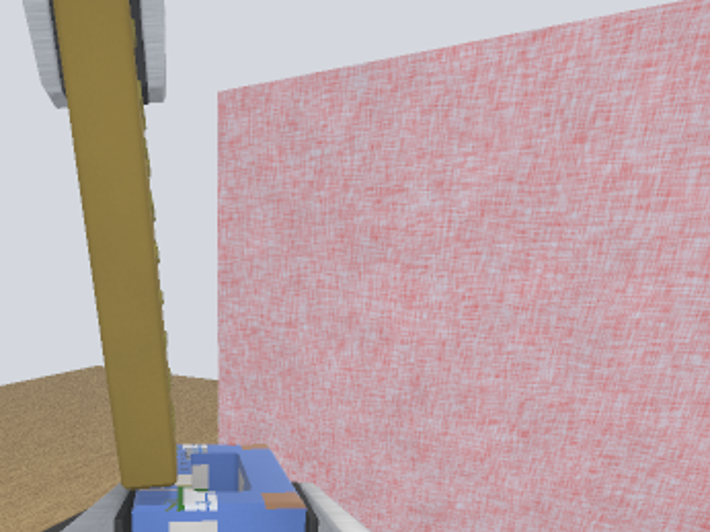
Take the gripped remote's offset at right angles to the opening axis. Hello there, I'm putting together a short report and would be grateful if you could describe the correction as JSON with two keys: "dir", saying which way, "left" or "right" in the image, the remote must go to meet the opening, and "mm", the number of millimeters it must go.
{"dir": "right", "mm": 22}

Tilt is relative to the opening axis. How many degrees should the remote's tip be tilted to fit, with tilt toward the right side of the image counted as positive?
-4.4°

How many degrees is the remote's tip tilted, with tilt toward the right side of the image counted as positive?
4.4°

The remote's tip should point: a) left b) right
a
